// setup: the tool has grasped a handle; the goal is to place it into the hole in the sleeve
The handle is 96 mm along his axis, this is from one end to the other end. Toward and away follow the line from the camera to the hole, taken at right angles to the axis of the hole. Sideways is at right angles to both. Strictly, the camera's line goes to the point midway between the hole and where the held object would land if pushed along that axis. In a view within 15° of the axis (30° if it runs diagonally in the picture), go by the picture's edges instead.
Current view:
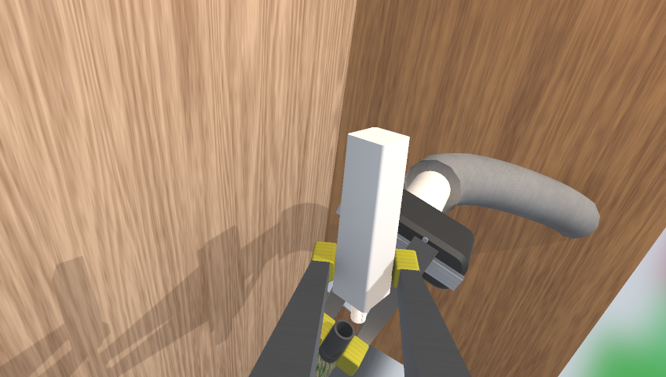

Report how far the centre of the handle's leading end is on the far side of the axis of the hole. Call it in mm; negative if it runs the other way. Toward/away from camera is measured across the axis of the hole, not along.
-1
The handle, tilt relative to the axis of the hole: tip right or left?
Right
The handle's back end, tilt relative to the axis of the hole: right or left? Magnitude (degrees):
Left, 20.2°
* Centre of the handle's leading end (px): [358, 318]
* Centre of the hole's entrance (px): [344, 329]
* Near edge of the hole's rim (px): [340, 335]
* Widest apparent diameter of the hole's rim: 18 px
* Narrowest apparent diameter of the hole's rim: 14 px
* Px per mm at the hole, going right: 1.9
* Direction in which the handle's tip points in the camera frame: [-0.06, 0.89, 0.45]
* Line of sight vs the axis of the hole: 40.9°
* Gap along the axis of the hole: 14 mm
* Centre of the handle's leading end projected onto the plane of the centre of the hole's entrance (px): [347, 333]
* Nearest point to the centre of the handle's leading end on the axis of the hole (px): [354, 314]
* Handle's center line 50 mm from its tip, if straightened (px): [404, 251]
